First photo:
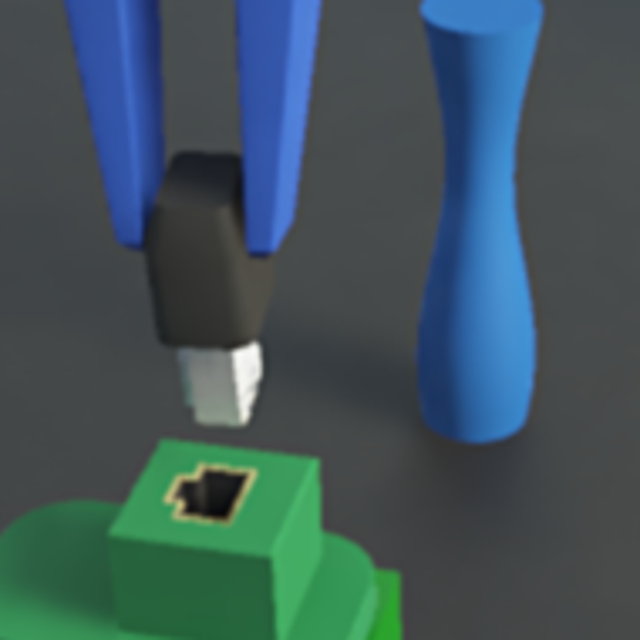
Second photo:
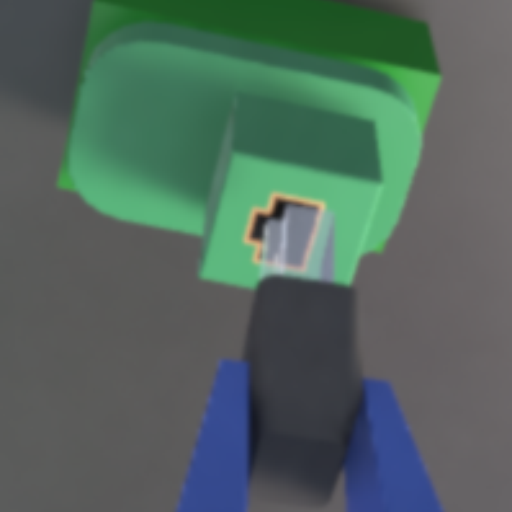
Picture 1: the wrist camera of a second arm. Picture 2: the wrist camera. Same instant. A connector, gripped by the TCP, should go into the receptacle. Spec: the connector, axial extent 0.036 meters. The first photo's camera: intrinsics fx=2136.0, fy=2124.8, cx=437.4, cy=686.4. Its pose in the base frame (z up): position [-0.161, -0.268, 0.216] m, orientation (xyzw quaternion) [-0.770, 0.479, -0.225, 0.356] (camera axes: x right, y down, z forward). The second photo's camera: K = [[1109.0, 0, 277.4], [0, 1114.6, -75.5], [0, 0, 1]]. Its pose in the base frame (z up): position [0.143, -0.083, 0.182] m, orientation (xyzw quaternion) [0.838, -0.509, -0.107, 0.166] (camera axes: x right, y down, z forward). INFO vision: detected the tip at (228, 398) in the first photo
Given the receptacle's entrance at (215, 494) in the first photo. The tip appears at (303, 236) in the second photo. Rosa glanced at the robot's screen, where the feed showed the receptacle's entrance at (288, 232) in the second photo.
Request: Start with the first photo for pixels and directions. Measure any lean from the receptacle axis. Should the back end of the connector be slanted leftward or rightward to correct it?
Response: It should be slanted rightward.

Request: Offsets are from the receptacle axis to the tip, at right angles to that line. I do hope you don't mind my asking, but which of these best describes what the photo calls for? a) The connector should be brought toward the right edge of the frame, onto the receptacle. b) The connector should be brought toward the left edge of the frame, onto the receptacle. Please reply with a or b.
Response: b

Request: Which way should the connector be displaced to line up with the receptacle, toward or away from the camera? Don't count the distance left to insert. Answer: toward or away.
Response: toward

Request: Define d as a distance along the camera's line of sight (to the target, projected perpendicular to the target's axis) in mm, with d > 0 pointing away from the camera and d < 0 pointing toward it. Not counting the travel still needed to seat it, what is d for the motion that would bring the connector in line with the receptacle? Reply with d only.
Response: -8

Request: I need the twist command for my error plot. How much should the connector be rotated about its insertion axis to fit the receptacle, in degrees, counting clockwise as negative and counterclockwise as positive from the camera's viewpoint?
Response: -5°

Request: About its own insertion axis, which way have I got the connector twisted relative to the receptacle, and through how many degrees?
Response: Counterclockwise, through 5 degrees.

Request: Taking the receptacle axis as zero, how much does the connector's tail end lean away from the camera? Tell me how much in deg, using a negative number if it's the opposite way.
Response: -7

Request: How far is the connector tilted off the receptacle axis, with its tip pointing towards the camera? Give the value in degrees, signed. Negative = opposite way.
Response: -7
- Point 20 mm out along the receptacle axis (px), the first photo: (205, 371)
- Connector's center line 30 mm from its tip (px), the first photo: (205, 218)
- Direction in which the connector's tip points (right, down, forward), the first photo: [0.03, 0.68, 0.74]
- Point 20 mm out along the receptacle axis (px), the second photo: (288, 327)
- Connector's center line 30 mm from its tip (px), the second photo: (297, 425)
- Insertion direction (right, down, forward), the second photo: [0.01, -0.39, 0.92]
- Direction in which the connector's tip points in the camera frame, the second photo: [0.05, -0.50, 0.87]
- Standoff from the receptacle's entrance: 11 mm
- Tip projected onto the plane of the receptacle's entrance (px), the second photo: (303, 190)
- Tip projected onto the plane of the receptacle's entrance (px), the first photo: (233, 462)
